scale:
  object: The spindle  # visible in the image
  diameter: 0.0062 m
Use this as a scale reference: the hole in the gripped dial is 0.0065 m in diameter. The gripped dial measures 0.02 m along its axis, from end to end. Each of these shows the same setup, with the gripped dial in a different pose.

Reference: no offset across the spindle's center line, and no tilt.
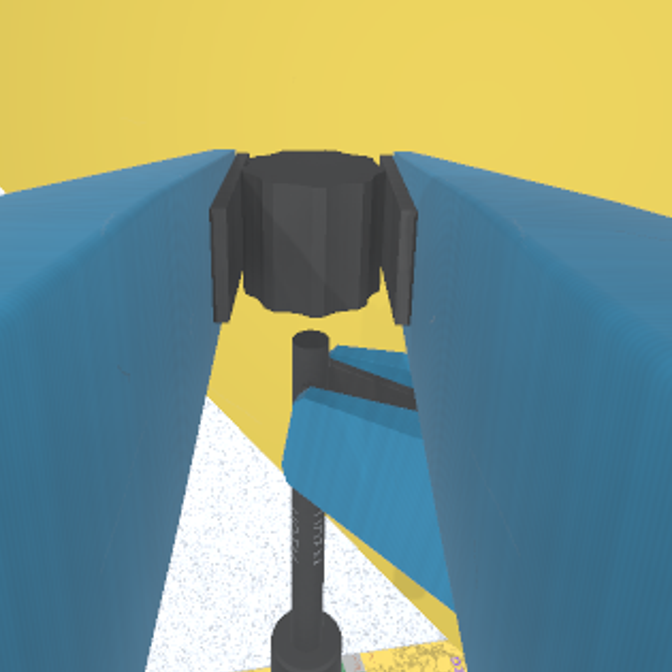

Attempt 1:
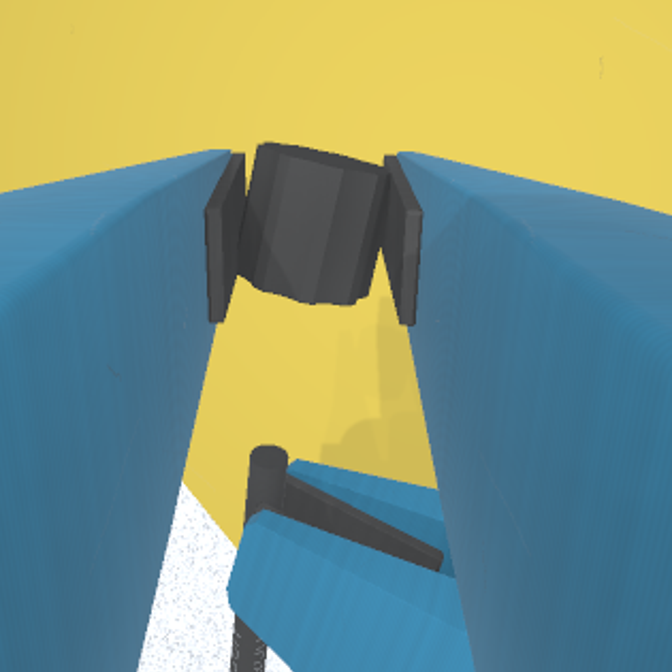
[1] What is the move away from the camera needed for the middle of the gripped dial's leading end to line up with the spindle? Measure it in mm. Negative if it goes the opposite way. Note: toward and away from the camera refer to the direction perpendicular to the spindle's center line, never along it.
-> -5.4
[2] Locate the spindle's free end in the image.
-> (269, 456)

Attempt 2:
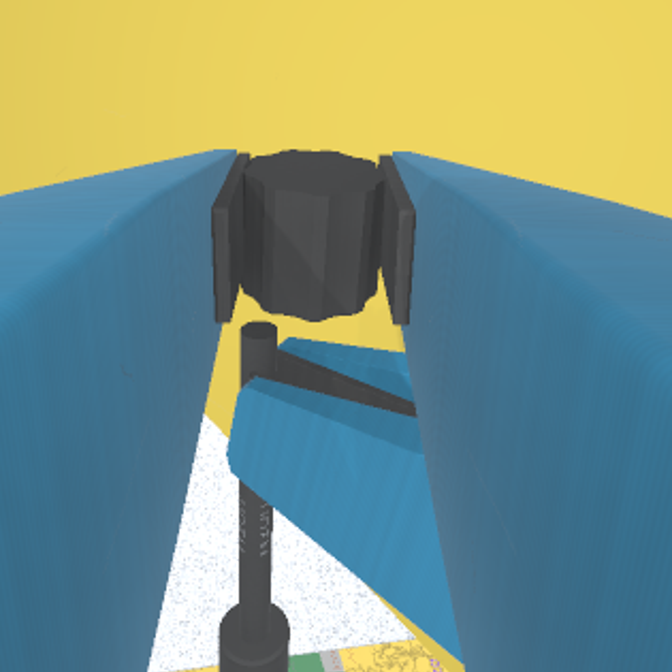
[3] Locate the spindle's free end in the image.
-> (259, 329)

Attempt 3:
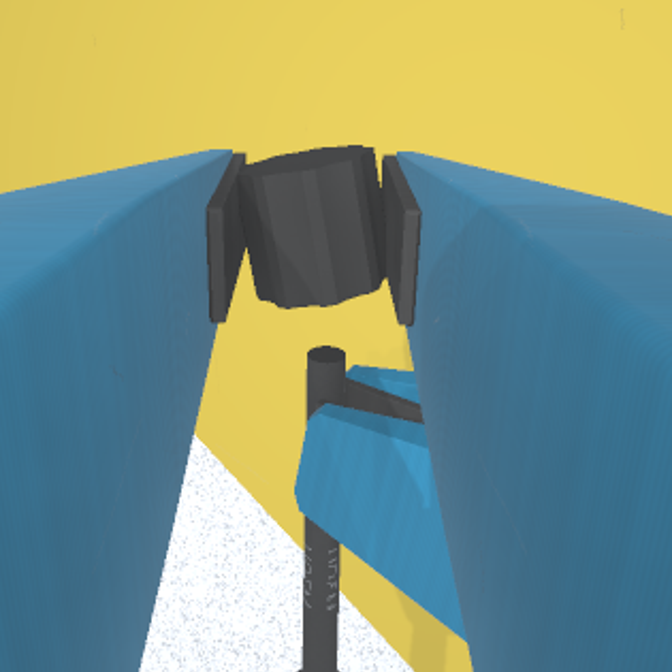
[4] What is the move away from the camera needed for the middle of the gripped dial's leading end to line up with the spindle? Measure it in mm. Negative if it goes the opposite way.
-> -2.8
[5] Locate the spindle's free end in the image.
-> (326, 354)

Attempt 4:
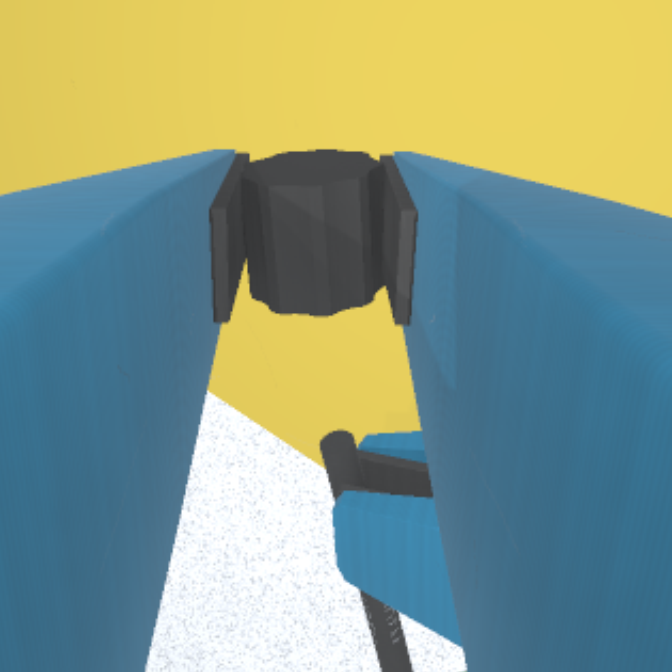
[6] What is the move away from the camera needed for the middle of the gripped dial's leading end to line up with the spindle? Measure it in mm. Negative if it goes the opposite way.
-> -0.8
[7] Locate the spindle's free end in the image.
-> (336, 442)

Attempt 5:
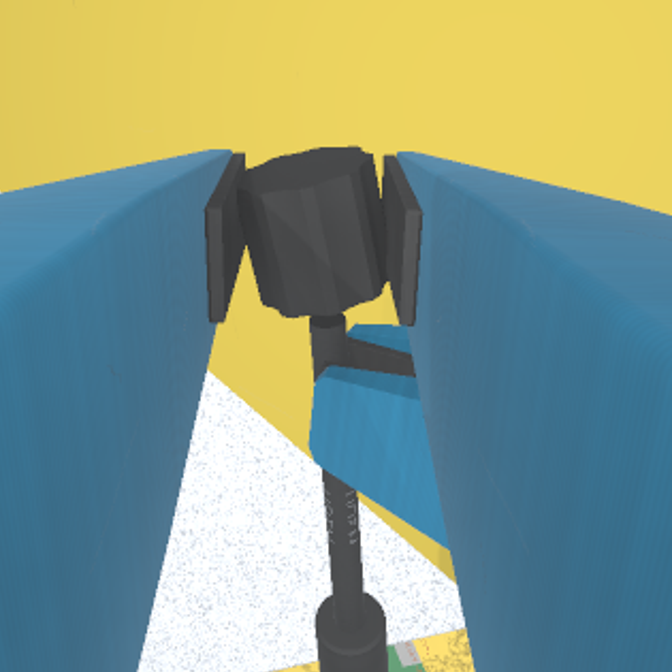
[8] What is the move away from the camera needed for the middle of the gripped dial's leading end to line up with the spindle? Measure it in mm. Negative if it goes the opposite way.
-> 1.1
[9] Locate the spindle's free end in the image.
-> (327, 318)

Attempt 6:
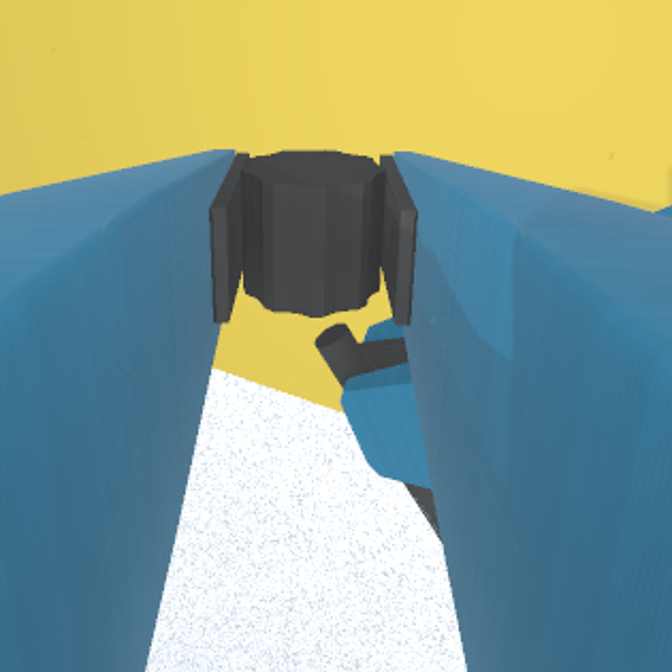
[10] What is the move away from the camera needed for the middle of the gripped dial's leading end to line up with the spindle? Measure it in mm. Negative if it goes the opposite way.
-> -0.2
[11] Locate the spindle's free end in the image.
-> (330, 334)

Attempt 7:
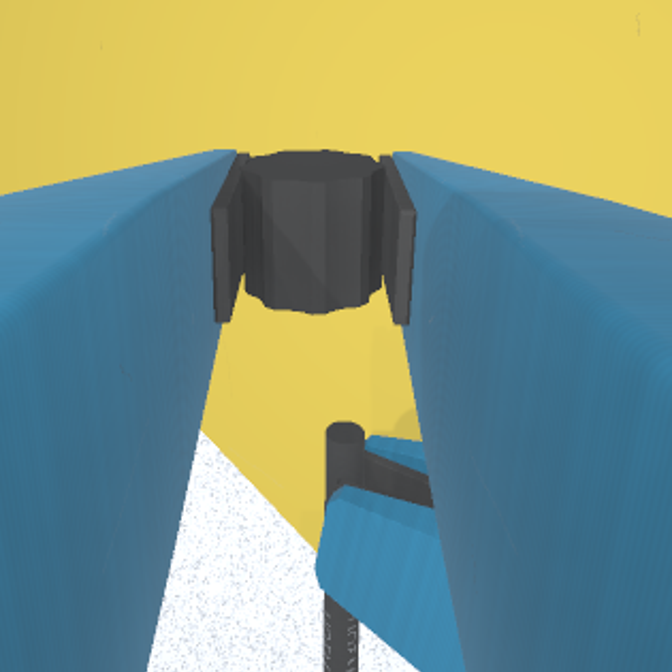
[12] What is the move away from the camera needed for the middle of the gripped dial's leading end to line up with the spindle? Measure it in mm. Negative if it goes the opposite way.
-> -7.0
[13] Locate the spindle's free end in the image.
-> (345, 432)
